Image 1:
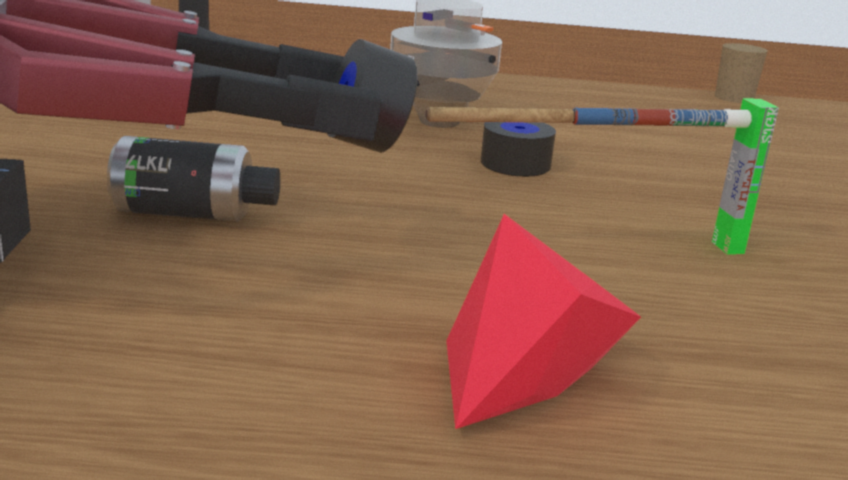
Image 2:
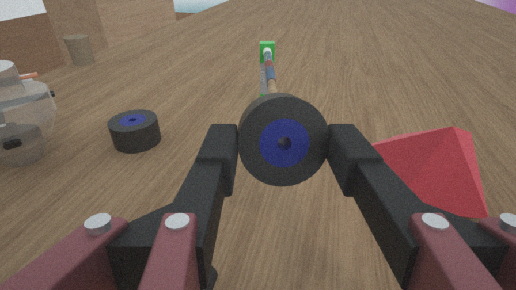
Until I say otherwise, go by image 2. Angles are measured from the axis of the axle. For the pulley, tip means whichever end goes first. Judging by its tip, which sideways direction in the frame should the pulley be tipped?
Right
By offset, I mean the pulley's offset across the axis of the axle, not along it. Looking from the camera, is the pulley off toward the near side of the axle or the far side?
Near side
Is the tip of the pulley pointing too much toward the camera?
No
